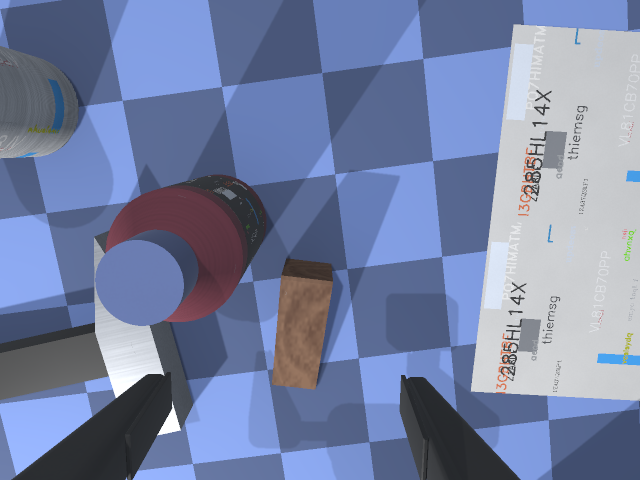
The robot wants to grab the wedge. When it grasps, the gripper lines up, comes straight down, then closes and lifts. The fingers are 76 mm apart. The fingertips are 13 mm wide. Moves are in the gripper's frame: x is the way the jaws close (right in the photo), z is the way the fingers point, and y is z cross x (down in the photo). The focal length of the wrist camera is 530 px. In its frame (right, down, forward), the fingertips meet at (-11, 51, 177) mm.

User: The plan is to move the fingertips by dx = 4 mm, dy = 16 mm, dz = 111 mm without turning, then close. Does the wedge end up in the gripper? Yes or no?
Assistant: Yes

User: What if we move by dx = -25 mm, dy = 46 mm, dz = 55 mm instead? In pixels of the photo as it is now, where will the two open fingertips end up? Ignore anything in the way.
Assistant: (153, 430) and (322, 432)

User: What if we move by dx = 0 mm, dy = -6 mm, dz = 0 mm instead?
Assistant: (171, 374) and (400, 377)

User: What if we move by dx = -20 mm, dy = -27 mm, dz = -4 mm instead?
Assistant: (102, 315) and (343, 318)

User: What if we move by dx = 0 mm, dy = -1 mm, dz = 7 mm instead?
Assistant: (177, 379) and (397, 382)

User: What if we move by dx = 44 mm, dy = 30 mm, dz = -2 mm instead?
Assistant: (301, 477) and (525, 479)

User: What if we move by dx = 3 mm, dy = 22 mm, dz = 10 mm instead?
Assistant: (190, 435) and (402, 438)

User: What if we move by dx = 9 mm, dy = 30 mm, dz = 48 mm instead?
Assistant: (224, 406) and (400, 408)

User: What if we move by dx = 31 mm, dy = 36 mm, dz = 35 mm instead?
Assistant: (272, 433) and (458, 436)
